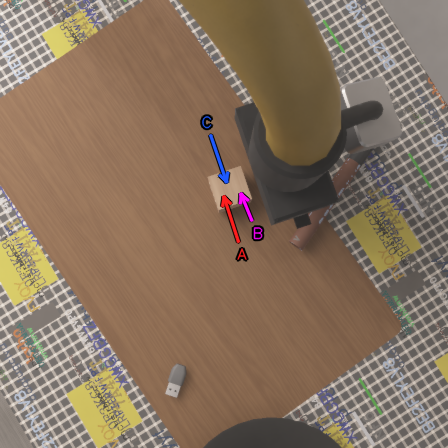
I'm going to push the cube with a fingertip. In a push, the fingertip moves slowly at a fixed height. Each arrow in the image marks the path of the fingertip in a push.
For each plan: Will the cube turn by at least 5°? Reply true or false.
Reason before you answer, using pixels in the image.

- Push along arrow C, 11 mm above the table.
Center of mass: (229, 190)
Path: (210, 135) to (226, 181)
The line of the push goes through the center of mass.
That leaves almost no lever to turn it.
Answer: false
